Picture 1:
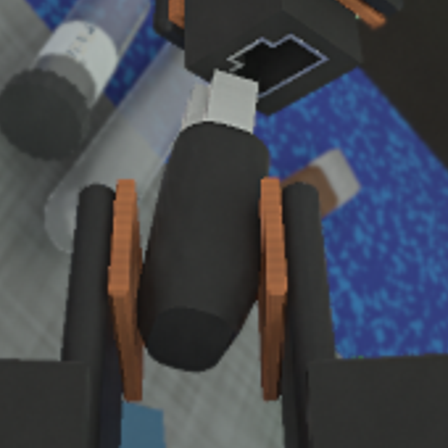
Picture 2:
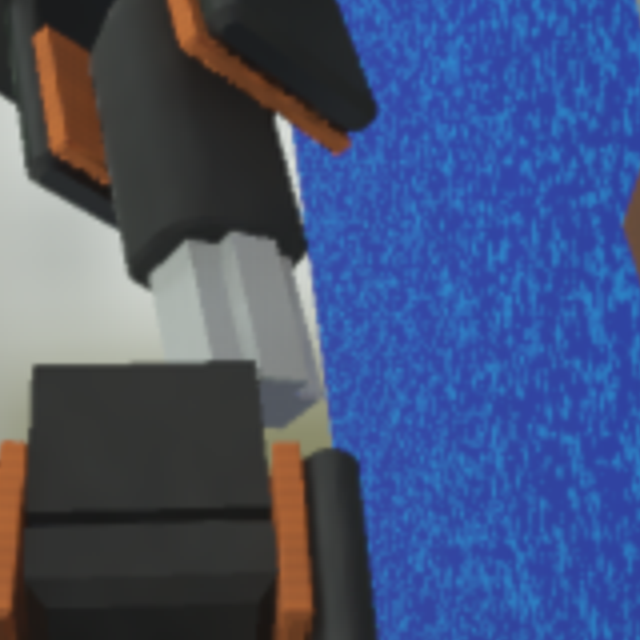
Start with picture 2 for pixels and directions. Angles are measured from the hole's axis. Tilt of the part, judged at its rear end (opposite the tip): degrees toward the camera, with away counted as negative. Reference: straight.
19°

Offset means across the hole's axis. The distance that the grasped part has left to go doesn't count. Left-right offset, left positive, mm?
-9.4 mm

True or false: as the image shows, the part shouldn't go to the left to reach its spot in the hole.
False

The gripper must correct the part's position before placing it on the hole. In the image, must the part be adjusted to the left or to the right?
To the left

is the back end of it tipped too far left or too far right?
left
